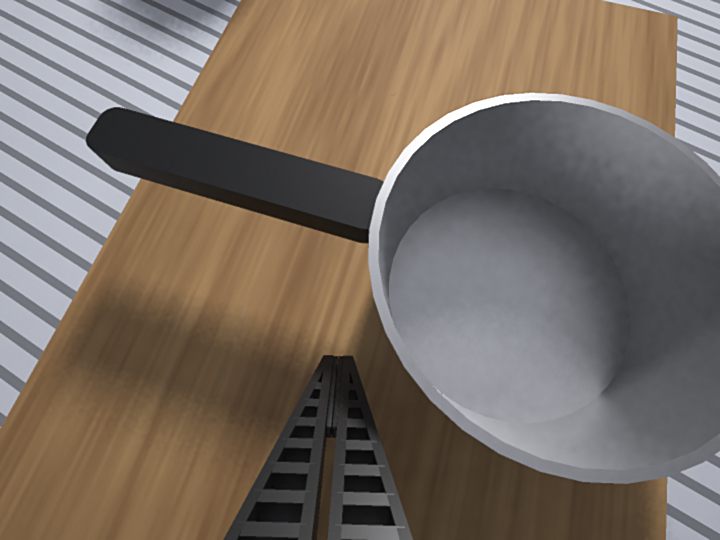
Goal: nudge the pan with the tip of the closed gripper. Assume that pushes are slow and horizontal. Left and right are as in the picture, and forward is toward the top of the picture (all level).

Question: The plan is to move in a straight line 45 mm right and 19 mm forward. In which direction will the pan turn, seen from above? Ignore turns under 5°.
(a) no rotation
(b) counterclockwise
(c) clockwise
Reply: a

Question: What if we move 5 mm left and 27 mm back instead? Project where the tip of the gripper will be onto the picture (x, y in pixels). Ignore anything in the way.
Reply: [324, 426]
